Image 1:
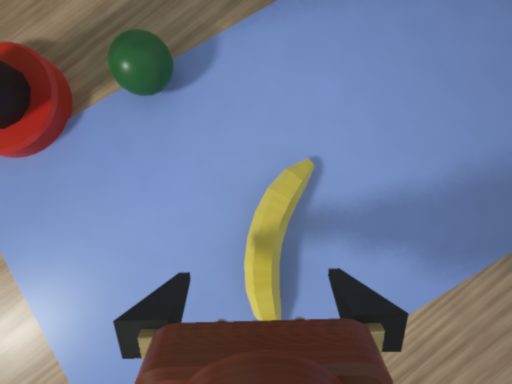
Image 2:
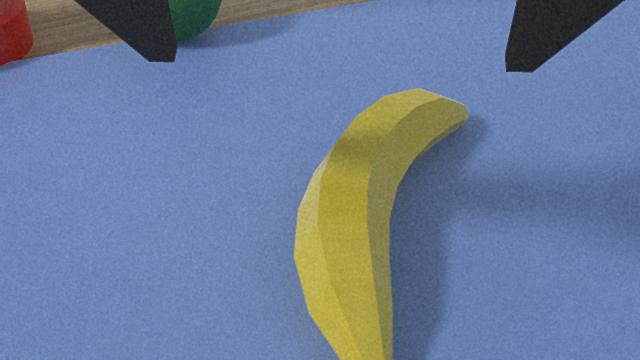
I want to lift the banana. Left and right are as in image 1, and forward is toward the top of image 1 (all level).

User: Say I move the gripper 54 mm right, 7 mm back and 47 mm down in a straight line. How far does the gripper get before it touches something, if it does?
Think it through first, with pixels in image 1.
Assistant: Path of the gripper's tip: (259, 273) to (329, 270)
Height above the table: 59 mm to 12 mm
After 54 mm, a finger hits the banana at (256, 275).
Answer: About 54 mm
